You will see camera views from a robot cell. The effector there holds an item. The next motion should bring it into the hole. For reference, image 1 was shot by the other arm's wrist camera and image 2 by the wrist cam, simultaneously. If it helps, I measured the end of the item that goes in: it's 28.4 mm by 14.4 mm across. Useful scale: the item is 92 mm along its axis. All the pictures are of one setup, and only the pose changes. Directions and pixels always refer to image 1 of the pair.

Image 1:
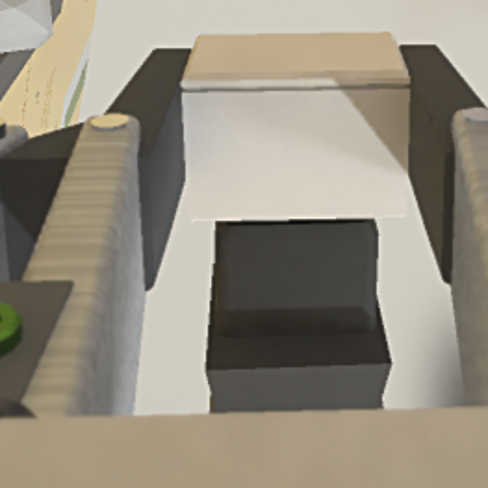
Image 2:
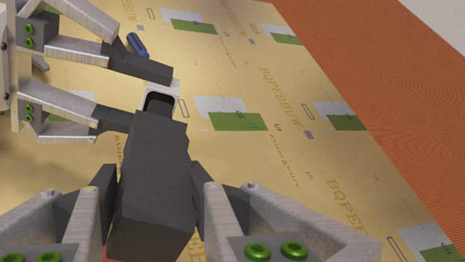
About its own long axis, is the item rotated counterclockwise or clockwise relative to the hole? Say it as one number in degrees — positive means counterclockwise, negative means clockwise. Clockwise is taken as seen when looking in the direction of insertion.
-2
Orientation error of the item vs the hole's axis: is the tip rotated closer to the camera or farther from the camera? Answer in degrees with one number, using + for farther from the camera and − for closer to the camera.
-2
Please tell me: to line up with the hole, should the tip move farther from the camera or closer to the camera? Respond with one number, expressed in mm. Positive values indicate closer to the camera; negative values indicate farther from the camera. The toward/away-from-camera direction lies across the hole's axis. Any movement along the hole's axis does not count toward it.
0
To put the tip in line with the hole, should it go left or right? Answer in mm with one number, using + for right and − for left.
0
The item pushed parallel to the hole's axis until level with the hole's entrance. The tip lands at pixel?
(295, 189)

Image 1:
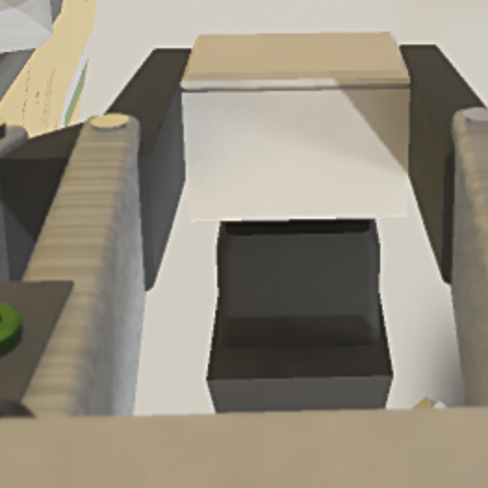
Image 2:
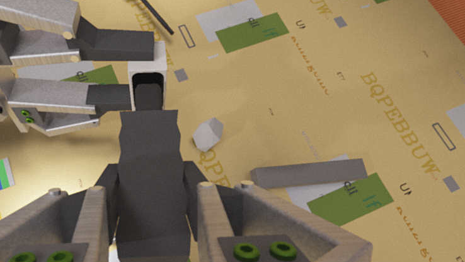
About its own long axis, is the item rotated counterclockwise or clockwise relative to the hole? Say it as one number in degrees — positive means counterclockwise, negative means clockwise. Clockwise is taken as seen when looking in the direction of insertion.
0
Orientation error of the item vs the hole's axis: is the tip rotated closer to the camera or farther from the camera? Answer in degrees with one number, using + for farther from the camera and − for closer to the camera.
0
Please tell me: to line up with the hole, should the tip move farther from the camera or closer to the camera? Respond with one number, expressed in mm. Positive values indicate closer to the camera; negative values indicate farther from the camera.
0
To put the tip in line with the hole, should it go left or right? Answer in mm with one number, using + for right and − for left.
0
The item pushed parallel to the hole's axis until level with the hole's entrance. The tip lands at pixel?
(297, 188)

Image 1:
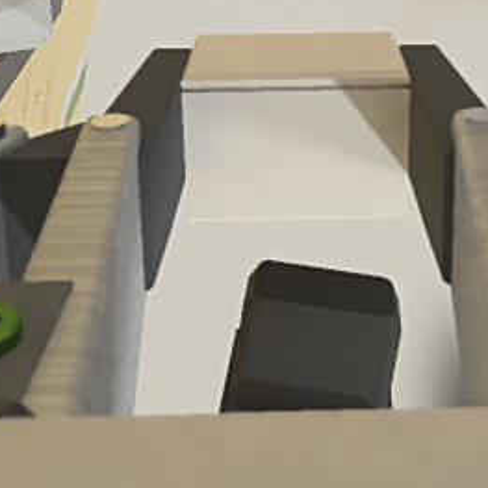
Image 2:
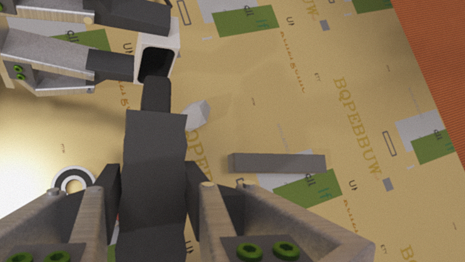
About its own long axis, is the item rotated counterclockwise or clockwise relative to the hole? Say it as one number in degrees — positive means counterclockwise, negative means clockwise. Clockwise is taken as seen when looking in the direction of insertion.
4
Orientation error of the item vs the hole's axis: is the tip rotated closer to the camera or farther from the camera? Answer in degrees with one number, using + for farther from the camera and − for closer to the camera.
1
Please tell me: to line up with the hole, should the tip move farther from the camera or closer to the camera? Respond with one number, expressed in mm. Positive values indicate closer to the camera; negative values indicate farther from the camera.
-1
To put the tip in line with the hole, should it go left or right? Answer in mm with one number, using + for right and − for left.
-5
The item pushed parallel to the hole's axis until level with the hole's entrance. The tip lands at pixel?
(325, 190)

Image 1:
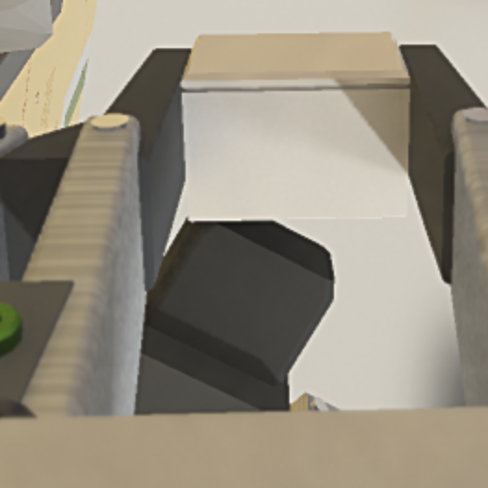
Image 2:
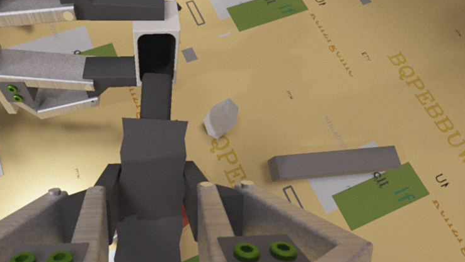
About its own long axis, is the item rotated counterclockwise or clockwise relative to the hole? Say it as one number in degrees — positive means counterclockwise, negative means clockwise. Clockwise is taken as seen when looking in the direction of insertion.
-1
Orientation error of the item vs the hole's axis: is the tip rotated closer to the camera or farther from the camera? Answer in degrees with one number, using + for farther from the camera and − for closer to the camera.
5
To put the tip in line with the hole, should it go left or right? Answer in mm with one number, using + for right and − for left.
5
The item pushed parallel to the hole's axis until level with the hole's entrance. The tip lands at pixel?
(271, 189)
